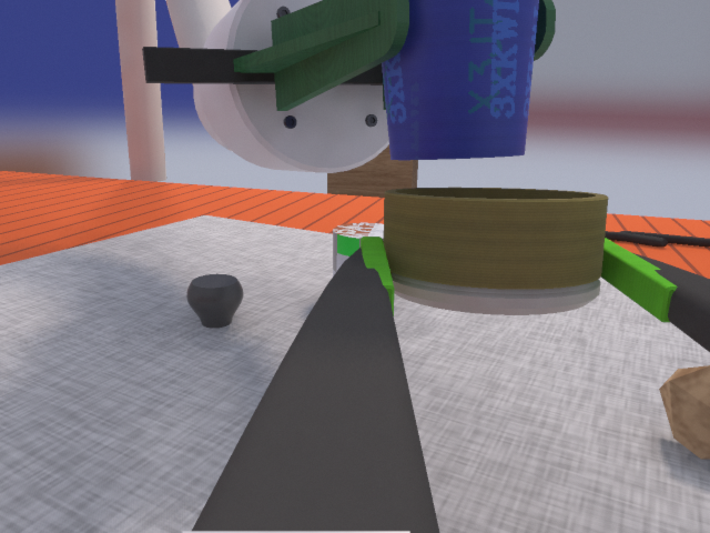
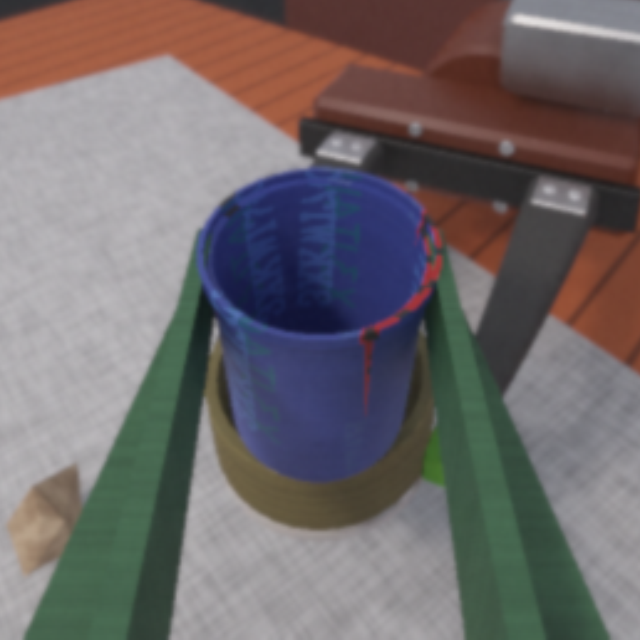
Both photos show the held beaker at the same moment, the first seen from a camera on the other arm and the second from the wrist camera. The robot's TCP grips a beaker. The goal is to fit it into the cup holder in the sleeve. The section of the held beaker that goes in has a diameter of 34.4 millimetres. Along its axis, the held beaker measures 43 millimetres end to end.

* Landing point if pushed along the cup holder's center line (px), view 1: (454, 189)
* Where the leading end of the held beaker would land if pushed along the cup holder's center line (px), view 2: (320, 426)
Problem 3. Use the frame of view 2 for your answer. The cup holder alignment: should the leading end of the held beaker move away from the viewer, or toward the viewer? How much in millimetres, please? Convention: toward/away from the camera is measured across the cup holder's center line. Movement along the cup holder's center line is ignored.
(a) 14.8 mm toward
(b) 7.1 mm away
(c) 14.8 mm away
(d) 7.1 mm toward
c
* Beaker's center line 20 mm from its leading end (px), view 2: (319, 331)
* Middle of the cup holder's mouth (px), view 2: (319, 366)
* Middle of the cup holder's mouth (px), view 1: (491, 192)
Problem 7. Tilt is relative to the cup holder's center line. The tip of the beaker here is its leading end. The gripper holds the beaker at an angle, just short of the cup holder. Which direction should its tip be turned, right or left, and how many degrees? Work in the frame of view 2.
Right, 3 degrees
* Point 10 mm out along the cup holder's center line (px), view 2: (317, 336)
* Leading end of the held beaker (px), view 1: (456, 157)
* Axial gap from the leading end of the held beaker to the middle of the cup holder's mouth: 8.4 mm
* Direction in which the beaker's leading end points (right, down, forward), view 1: [0.04, 0.98, 0.21]
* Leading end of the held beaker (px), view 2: (318, 400)
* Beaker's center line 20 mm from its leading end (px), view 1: (456, 77)
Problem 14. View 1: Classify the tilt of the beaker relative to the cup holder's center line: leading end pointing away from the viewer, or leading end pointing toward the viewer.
Away
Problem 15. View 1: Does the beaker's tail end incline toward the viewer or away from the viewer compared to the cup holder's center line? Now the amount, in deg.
Toward, 2°
